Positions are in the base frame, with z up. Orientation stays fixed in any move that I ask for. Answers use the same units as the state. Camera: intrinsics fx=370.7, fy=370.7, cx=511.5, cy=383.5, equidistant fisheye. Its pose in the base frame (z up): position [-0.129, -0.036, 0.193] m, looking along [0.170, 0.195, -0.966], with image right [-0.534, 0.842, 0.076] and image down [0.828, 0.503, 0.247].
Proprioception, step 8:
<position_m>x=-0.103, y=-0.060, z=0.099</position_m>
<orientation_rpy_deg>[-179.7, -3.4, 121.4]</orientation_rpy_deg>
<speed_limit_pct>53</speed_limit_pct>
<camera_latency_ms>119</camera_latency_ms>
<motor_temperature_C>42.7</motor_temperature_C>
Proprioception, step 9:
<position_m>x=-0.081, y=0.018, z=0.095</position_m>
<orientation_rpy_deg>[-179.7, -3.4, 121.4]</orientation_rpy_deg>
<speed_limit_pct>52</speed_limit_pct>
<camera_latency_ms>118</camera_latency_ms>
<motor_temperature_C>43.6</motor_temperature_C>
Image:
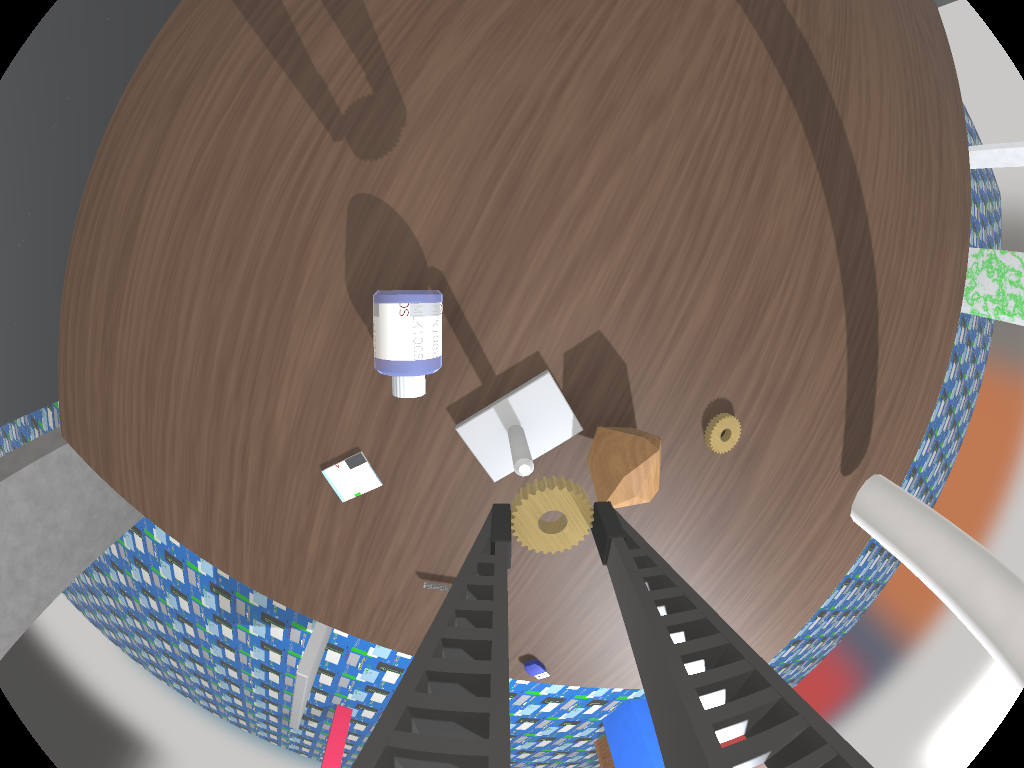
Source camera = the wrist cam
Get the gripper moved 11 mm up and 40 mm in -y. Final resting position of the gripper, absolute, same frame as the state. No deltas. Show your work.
Now at x=-0.081, y=0.018, z=0.095
Move by x=0.000, y=-0.040, z=0.011
x: -0.081 + 0.000 = -0.081
y: 0.018 - 0.040 = -0.022
z: 0.095 + 0.011 = 0.106
Final answer: x=-0.081, y=-0.022, z=0.106
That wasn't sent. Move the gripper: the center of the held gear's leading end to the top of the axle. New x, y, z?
x=-0.075, y=0.017, z=0.056
